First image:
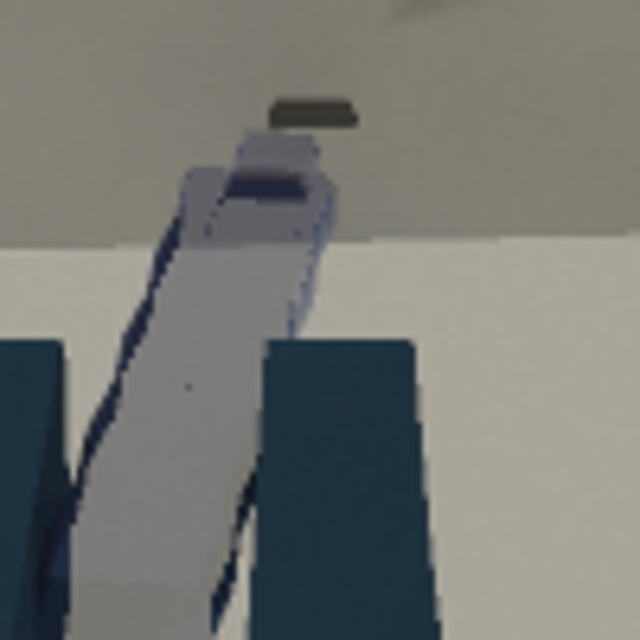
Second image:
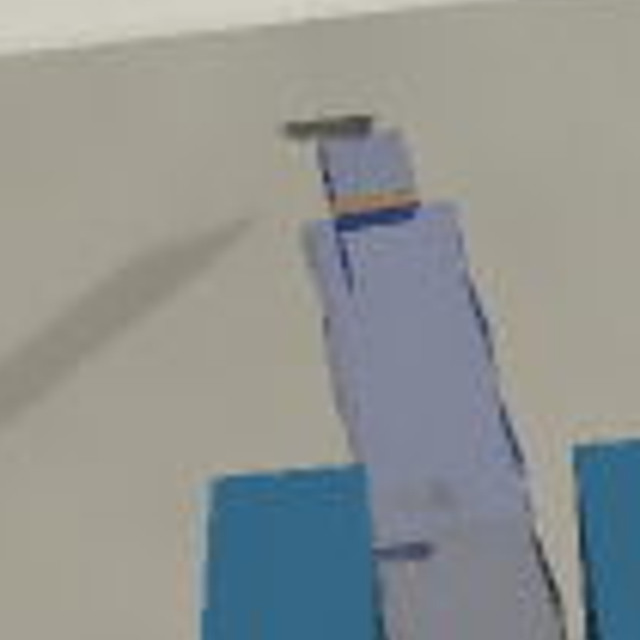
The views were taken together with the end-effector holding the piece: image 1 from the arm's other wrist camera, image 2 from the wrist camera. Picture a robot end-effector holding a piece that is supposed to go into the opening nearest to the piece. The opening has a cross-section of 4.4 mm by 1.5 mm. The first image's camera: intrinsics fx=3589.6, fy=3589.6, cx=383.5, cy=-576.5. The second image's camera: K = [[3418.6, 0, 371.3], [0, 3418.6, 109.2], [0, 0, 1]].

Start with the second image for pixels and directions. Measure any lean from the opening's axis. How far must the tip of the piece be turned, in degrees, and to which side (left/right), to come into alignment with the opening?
6 degrees, right

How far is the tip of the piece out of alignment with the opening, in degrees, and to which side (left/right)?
6 degrees, left

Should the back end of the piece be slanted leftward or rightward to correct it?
It should be slanted leftward.

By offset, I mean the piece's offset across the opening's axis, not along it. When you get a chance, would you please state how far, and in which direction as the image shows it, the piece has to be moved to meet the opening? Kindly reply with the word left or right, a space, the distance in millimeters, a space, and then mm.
left 1.4 mm

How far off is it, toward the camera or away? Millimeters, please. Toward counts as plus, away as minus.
+0.7 mm
